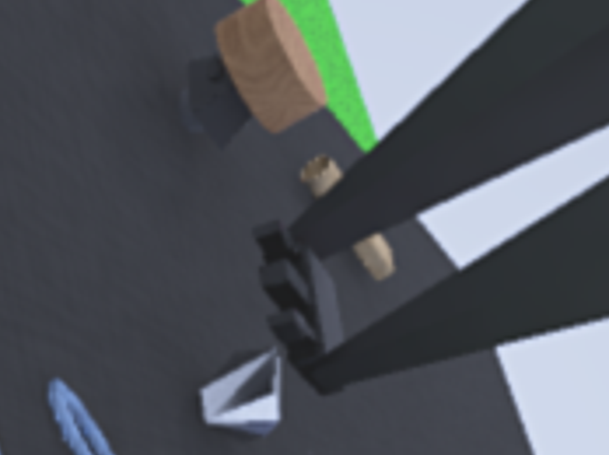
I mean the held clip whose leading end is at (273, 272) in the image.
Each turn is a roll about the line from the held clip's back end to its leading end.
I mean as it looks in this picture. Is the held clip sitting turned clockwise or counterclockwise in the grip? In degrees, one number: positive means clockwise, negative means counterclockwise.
12

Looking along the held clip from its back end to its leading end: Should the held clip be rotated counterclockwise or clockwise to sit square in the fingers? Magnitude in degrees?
12° clockwise

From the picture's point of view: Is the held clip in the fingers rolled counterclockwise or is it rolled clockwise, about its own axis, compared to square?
Clockwise
